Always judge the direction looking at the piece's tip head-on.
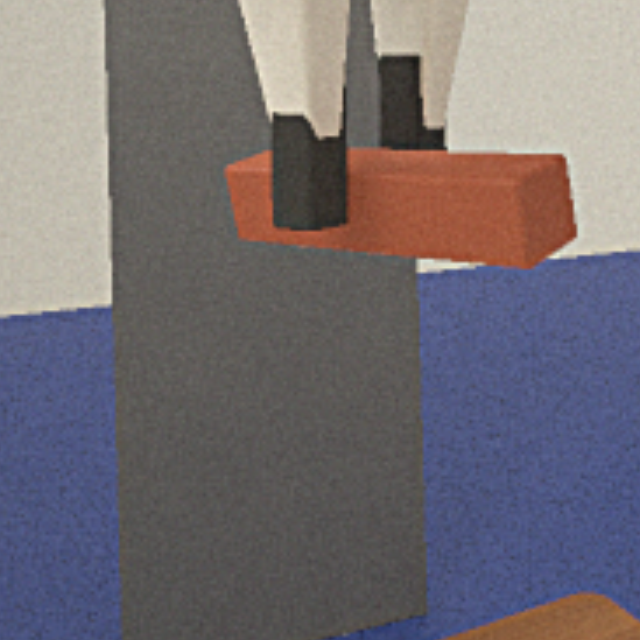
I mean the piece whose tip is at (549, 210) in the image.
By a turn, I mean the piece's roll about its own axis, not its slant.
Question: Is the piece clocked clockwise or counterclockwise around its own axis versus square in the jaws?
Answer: Counterclockwise
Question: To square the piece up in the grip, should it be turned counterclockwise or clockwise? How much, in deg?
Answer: Clockwise, 12°
